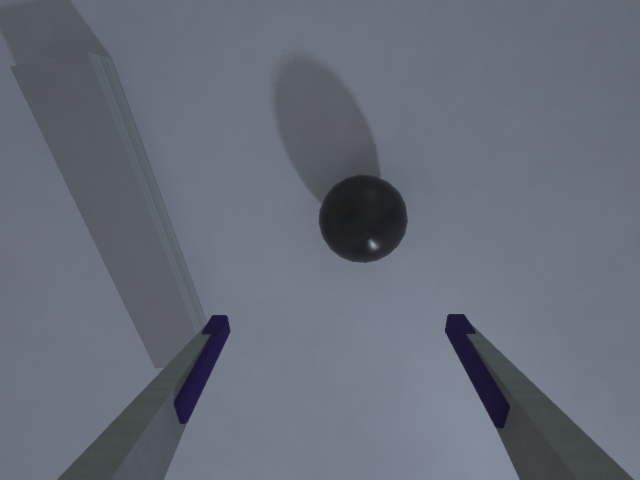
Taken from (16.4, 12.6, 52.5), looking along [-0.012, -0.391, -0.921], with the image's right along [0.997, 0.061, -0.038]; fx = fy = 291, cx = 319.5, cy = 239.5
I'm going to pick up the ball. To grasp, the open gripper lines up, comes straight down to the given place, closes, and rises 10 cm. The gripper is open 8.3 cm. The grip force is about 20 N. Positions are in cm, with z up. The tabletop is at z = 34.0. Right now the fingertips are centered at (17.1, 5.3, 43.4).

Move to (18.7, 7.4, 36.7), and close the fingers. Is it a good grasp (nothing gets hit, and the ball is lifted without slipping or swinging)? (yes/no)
yes
